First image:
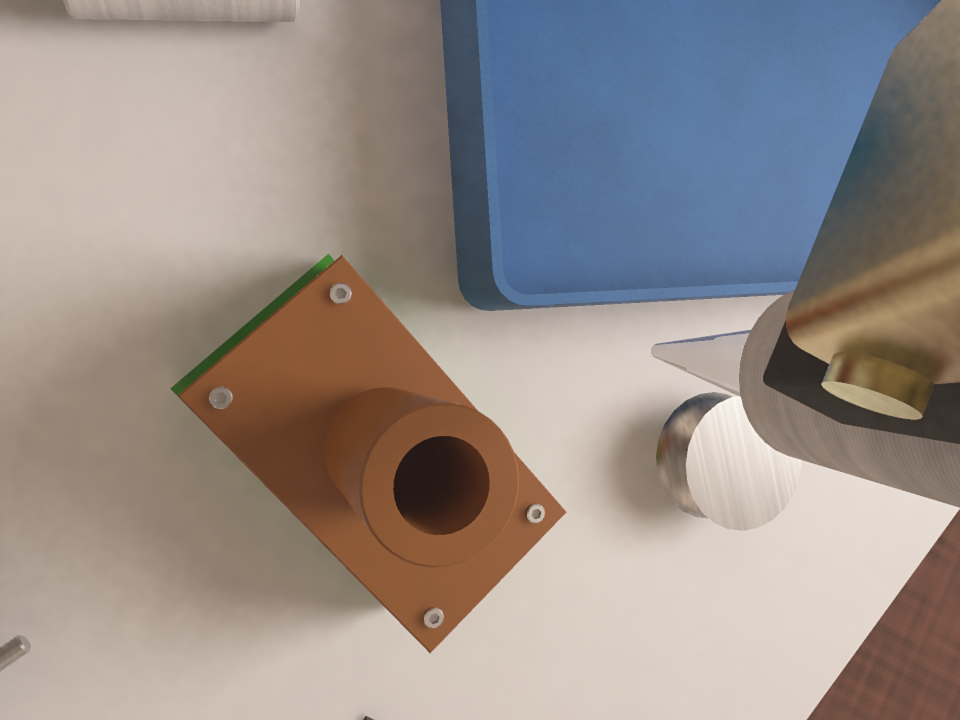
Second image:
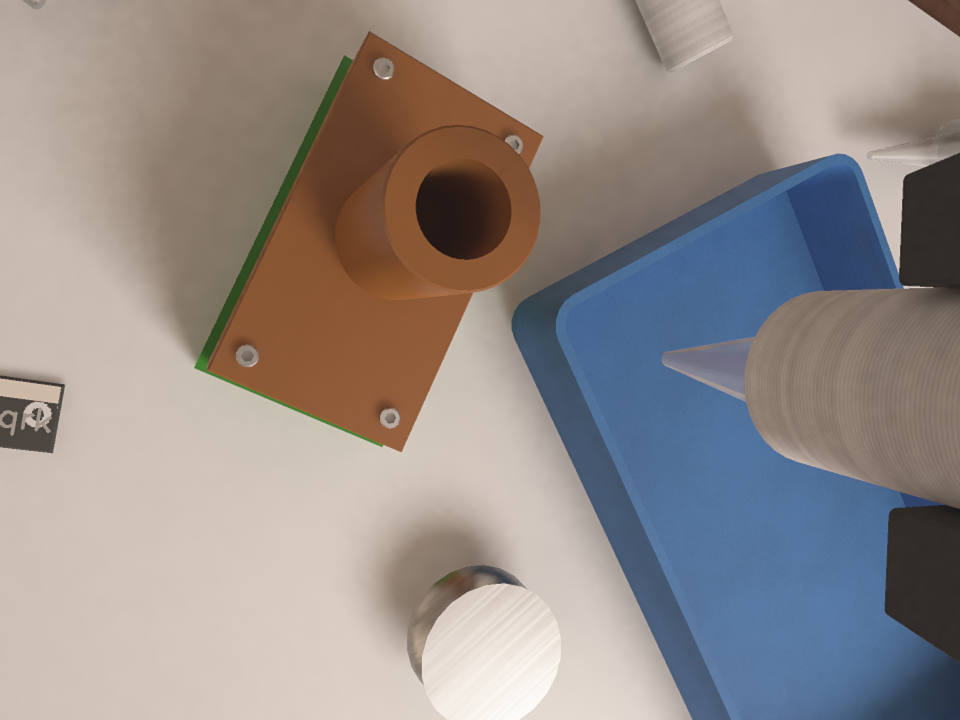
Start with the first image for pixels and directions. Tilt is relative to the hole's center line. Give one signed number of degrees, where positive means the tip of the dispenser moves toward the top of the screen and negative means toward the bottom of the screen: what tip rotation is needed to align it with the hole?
-4

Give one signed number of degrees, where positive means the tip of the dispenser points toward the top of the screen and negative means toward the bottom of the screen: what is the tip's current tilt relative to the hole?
4

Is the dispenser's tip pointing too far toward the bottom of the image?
No

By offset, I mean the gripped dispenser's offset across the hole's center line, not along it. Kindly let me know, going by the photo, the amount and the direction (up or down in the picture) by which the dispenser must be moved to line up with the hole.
Down, 26 mm

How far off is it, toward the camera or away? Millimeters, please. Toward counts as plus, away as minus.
-27 mm
